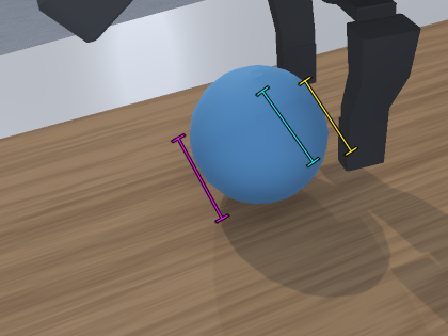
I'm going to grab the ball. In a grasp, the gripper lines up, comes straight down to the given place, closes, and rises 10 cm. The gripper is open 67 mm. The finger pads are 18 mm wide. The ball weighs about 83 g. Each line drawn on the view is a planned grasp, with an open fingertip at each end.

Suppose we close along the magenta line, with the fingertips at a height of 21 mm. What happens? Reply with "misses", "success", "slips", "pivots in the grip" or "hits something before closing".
slips
